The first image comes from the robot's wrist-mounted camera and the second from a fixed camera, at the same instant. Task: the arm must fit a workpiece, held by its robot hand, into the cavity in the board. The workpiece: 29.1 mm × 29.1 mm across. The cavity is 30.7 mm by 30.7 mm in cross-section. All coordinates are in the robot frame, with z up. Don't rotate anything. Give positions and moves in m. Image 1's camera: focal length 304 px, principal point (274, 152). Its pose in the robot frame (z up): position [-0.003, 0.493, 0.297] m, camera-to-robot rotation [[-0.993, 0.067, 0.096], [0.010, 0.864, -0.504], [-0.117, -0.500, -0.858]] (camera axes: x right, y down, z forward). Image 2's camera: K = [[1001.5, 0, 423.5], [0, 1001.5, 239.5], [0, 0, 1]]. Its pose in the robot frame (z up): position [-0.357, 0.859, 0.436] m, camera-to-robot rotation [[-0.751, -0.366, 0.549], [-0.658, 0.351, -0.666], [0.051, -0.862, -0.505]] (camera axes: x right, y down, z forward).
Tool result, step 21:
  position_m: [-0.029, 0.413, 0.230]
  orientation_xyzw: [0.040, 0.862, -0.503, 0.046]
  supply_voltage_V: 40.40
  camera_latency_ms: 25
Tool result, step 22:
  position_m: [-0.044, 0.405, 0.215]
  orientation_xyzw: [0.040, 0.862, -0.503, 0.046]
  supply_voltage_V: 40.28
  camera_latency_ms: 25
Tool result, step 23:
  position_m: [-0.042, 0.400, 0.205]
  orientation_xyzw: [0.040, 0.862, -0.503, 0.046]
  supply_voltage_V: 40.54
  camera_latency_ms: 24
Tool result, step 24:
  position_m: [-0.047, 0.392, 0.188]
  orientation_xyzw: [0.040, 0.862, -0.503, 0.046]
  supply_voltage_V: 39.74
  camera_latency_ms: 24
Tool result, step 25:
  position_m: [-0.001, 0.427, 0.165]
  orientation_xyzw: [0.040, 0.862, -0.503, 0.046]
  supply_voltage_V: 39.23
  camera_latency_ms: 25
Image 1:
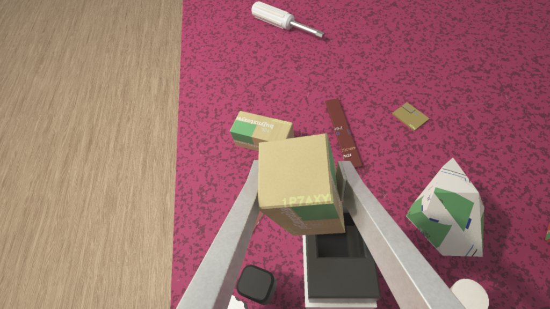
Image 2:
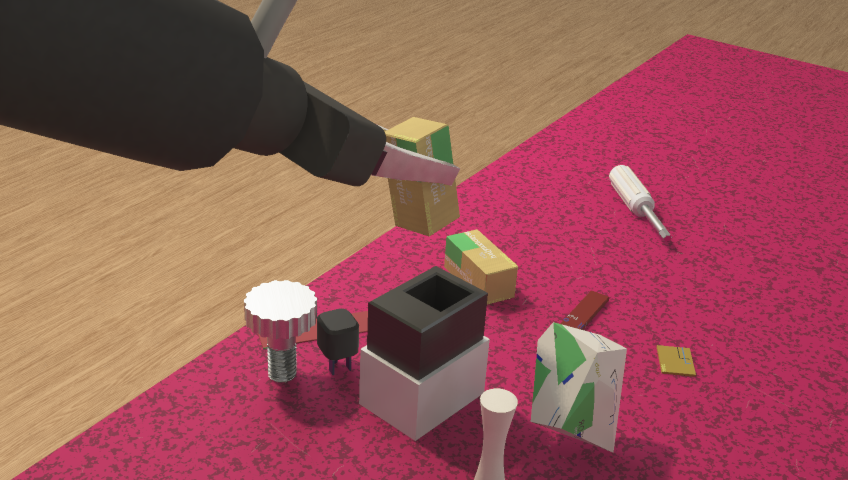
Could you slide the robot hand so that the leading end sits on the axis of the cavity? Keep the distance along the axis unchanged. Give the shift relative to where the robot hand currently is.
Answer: [-0.015, 0.003, 0.000]
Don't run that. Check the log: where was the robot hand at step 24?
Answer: [-0.047, 0.392, 0.188]
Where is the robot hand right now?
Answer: [-0.001, 0.427, 0.165]
